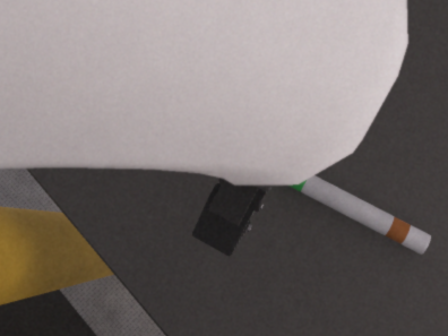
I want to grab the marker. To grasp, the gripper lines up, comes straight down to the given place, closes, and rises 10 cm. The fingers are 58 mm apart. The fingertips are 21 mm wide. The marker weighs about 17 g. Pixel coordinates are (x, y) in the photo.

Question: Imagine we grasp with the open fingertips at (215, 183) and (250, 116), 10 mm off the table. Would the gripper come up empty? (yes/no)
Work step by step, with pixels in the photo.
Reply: Way in: clear.
Between the pads: nothing. They close 9 mm to the side of it.
Answer: yes
